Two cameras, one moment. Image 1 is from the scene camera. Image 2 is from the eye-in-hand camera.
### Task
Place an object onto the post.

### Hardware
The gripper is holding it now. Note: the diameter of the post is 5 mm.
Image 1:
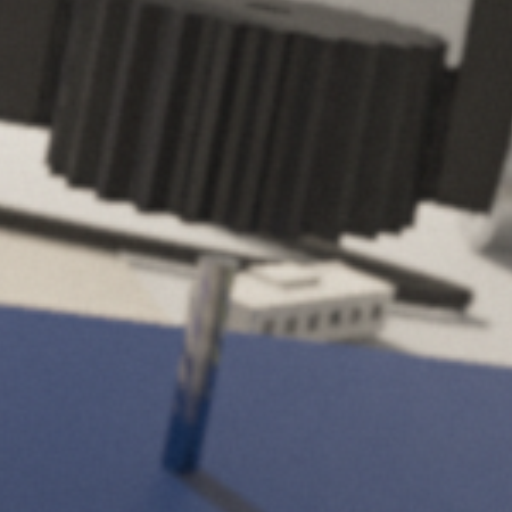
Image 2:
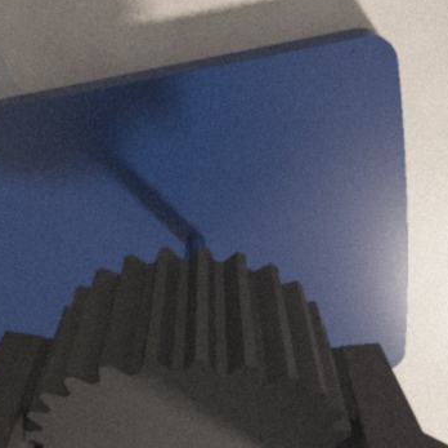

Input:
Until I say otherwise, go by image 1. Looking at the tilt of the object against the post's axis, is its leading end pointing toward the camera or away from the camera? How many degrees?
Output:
0.0°
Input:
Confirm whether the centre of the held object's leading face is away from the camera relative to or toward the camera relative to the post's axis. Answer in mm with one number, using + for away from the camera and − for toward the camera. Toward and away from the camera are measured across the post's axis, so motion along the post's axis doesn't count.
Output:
0
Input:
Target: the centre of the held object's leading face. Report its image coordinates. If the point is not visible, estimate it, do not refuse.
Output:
(233, 191)
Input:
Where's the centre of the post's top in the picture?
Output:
(219, 259)
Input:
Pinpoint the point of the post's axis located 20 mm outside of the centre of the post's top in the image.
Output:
(249, 106)
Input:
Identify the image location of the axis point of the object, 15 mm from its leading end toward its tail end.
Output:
(255, 76)
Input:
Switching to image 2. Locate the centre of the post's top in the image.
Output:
(193, 318)
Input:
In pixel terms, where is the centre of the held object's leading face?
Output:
(191, 350)
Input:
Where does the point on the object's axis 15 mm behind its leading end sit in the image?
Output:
(189, 415)
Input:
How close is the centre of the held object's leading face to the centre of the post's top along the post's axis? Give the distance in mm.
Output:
9 mm
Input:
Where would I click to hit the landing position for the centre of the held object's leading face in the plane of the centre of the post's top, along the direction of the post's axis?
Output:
(193, 318)
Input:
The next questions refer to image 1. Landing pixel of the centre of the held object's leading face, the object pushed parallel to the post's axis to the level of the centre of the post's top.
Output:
(219, 259)
